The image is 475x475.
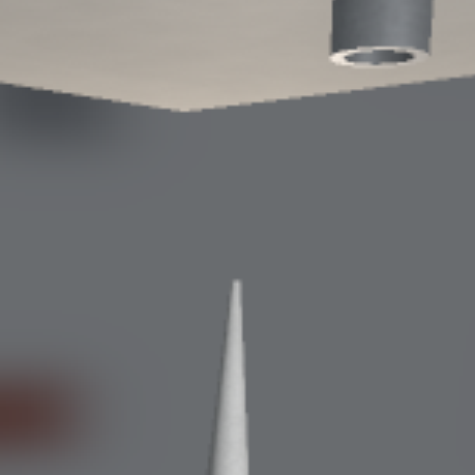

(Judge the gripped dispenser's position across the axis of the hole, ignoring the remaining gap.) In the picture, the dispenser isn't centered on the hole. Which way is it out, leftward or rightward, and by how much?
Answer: Leftward, 19 mm
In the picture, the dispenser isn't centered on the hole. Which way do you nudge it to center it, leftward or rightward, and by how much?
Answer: Rightward, 19 mm
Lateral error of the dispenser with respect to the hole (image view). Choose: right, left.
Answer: Left
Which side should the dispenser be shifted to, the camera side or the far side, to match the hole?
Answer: The far side, 3 mm.
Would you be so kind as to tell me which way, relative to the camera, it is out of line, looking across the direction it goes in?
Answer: Toward the camera
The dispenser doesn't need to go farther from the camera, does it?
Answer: Yes, it does.
